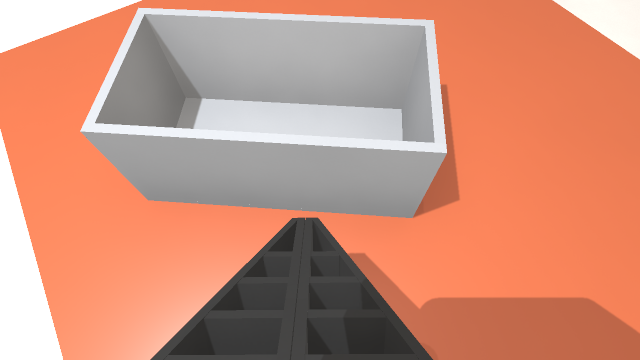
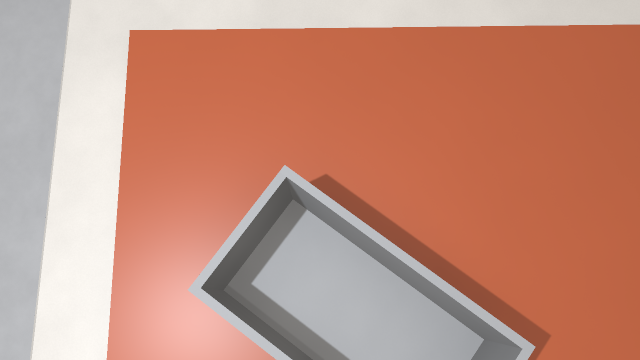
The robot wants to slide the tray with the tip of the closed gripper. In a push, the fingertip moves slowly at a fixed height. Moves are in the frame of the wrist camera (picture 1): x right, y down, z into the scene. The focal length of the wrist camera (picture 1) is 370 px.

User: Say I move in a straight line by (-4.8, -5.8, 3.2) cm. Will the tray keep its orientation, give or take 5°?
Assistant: No.

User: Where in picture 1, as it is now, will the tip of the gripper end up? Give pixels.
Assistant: (190, 86)

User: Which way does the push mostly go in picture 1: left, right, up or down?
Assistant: up

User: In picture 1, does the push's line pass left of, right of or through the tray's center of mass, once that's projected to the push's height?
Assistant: Left of it

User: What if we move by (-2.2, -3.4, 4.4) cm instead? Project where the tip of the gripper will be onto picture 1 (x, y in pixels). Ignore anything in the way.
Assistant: (258, 148)

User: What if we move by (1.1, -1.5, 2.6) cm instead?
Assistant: (335, 192)

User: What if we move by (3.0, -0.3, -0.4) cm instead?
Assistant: (400, 233)

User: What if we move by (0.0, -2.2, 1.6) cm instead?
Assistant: (307, 172)

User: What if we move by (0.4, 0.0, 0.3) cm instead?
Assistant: (319, 239)

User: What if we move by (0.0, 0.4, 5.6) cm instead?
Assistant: (310, 229)

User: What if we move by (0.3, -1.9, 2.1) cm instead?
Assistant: (314, 182)

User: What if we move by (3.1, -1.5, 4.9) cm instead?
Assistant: (378, 191)
